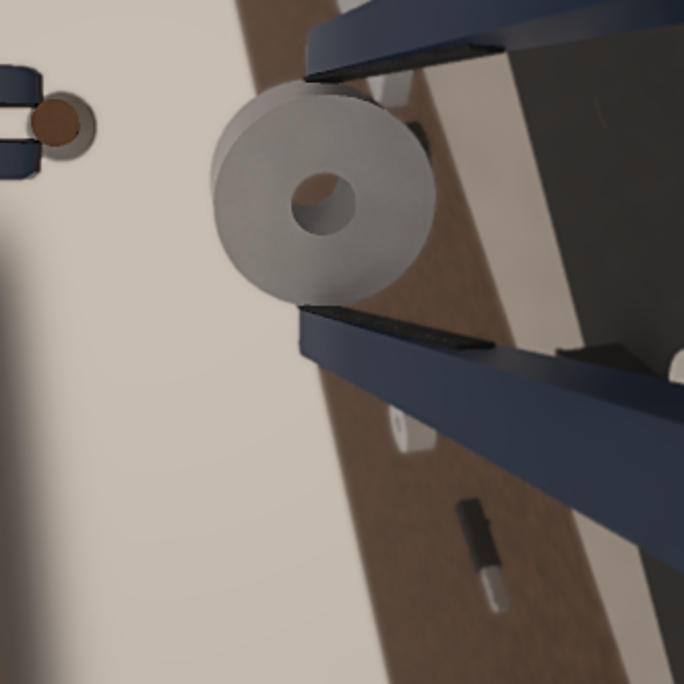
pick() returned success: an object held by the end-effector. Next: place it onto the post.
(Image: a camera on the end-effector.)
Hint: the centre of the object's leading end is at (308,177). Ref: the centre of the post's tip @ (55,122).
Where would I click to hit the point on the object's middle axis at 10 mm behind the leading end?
(319,196)
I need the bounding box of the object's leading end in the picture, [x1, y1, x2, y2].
[210, 79, 408, 270]
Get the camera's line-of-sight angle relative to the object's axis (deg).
16 degrees
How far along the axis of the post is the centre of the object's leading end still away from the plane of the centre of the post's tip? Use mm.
Can't tell exactly from nearly end-on: about 0 to 14 mm. A look from the side would settle it.
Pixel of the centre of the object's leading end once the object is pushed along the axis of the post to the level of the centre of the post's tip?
(301,176)
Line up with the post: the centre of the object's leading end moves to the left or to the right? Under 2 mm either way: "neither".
left
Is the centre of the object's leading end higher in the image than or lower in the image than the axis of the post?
lower
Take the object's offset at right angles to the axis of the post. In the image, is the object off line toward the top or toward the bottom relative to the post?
Toward the bottom
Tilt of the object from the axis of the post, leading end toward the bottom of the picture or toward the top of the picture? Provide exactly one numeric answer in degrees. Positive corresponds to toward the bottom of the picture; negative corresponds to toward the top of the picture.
-11
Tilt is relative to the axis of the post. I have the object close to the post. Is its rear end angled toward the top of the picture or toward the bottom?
Bottom
